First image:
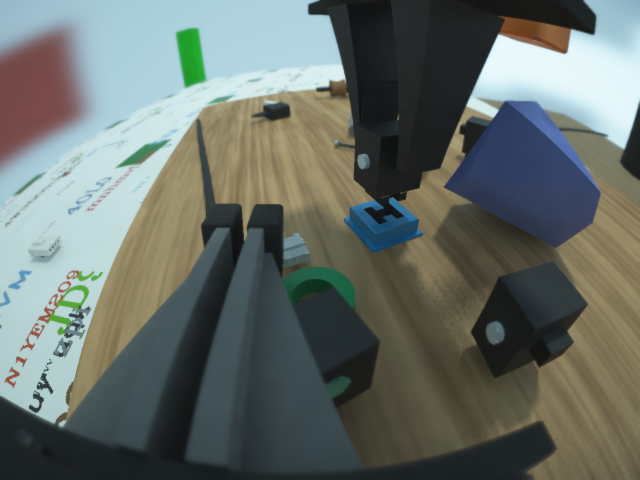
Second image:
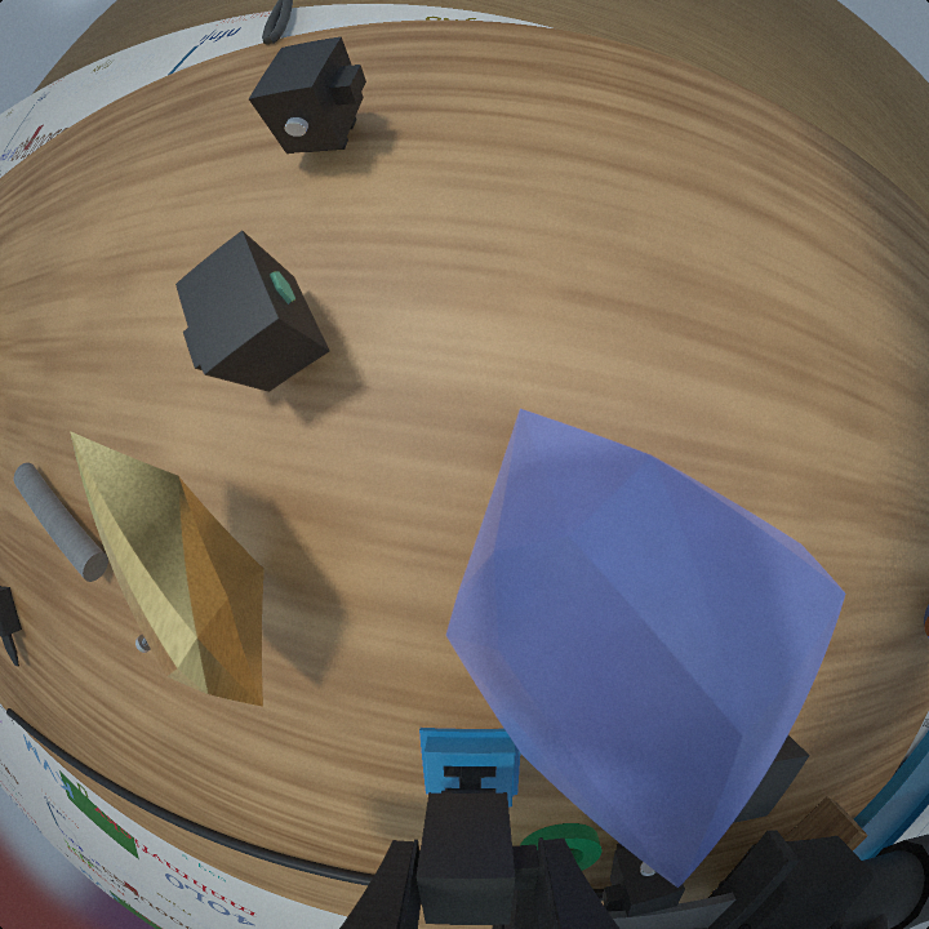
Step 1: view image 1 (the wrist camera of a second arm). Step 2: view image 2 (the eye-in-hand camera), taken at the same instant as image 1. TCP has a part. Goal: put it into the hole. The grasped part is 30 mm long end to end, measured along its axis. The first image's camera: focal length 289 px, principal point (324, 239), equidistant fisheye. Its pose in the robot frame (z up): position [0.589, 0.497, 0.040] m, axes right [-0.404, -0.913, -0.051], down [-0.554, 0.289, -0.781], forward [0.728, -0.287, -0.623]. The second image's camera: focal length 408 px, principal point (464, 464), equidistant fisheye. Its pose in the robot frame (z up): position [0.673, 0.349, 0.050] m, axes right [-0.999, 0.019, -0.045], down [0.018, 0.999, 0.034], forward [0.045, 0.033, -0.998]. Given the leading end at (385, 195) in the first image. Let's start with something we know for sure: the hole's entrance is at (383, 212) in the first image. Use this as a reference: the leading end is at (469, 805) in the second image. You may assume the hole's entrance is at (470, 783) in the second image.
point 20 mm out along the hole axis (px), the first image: (386, 171)
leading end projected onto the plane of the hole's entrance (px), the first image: (383, 212)
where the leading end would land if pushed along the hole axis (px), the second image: (470, 783)
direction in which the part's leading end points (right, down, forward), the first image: [0.01, 0.78, 0.63]

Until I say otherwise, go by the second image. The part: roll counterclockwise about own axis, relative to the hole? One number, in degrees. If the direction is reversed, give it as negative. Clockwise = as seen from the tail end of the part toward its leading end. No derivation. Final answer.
+0.1
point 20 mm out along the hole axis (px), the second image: (467, 840)
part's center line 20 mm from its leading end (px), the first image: (390, 152)

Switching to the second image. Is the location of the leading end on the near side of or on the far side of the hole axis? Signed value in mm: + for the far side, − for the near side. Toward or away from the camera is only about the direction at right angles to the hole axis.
0.0

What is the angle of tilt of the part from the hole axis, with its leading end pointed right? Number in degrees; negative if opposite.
-1.2

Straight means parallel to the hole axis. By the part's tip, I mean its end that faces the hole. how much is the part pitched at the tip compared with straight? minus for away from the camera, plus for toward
-2.3°
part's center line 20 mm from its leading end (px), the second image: (467, 867)
